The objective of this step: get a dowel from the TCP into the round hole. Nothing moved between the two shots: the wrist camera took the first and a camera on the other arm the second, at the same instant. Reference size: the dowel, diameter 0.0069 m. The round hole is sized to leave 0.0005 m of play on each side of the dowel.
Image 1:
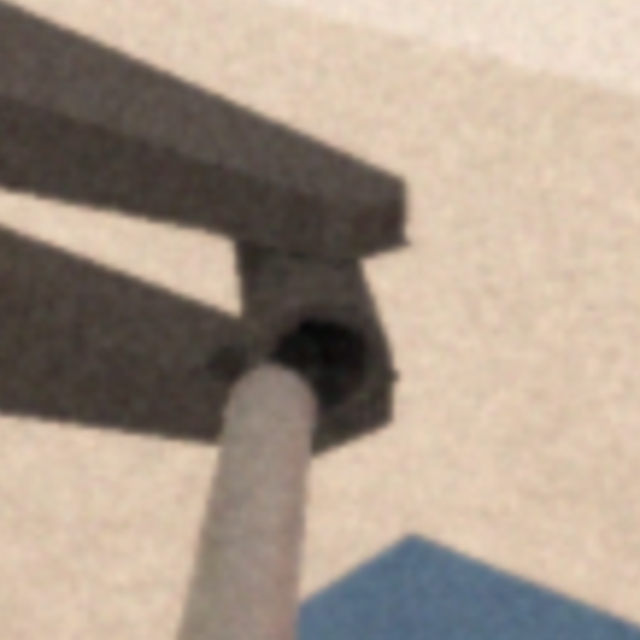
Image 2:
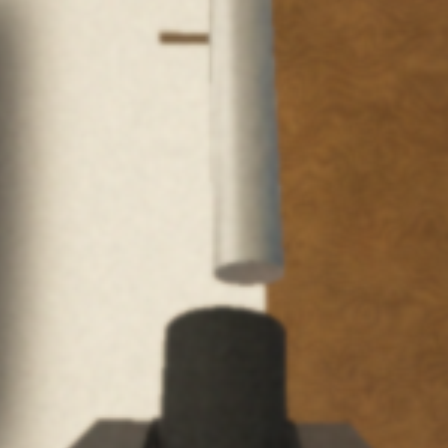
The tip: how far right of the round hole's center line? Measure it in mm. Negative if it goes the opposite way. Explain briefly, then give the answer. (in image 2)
Tip at (248, 273), round hole at (225, 329)
Gap along the axis ≈ 4.0 mm
Pushed straight in, it lands at (248, 311)
Its miss has a component of 22.6 px right
Scale that way ≈ 10.35 px/mm
Offset = 22.6 / 10.35 = 2.2 mm
So: 2.2
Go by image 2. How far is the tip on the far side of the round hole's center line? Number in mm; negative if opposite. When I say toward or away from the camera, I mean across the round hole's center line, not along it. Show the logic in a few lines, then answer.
Image 2: tip at (248, 273), round hole at (225, 329)
Image 1: tip at (271, 407), round hole at (321, 367)
Let g be the gap along the axis, d the offset away from image 2's camera, and s the offset to the right in image 2
s ≈ 2.2 mm
In image 2 it looks 5.4 mm out along the axis: 0.92 g - 0.4 d + 0.01 s = 5.4
In image 1 it looks -4.7 mm across the axis (right is positive): 0.96 d - 0.28 s = -4.7
Solving: g = 4.0 mm, d = -4.3 mm
So: -4.3
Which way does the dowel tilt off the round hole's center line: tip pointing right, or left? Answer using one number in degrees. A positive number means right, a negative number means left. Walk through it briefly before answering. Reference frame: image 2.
Tip at (248, 273)
30 mm back along its center line: (240, 17)
If it were straight, that would be at (250, 35)
The difference has a component of 10.3 px left
At about 9.03 px/mm, that's 10.3 / 9.03 = 1.1 mm
Its back end leans asin(1.1 / 30) = 2° that way, so its tip points right
So: 2
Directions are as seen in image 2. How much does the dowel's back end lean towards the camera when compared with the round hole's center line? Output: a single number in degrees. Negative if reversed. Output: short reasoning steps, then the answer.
Tip at (248, 273)
30 mm back along its center line: (240, 17)
If it were straight, that would be at (250, 35)
The difference has a component of 19.1 px towards the camera
At about 6.17 px/mm, that's 19.1 / 6.17 = 3.1 mm
Its back end leans asin(3.1 / 30) = 6° that way, so its tip points away from the camera
So: 6
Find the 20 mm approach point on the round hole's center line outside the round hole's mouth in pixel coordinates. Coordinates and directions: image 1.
(343, 459)
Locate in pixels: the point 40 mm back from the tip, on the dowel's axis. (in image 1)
(240, 615)
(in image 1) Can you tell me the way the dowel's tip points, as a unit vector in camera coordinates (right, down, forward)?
[0.06, -0.29, 0.96]
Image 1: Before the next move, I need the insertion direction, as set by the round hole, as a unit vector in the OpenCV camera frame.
[-0.04, -0.33, 0.94]
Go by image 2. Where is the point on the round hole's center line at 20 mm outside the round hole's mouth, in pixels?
(228, 160)
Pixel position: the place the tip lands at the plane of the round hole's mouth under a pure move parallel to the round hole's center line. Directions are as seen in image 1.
(268, 390)
